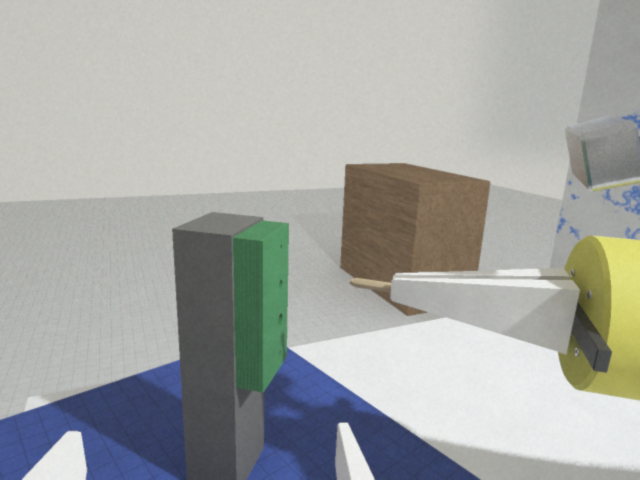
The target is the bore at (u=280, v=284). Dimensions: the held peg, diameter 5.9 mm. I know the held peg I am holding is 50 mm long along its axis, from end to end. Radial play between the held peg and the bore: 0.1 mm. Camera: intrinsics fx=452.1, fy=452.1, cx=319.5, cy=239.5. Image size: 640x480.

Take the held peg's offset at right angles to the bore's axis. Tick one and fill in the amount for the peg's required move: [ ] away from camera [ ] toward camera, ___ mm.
Away from camera, 15.9 mm

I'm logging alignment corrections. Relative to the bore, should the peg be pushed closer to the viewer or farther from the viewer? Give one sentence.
It should be pushed farther from the viewer.

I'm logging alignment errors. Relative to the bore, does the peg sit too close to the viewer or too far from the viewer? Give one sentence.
It sits too close to the viewer.

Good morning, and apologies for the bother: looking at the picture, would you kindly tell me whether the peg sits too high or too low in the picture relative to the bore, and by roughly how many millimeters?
Too high, by 7.5 mm

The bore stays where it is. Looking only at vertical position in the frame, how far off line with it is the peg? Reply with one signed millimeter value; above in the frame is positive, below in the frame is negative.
+7.5 mm
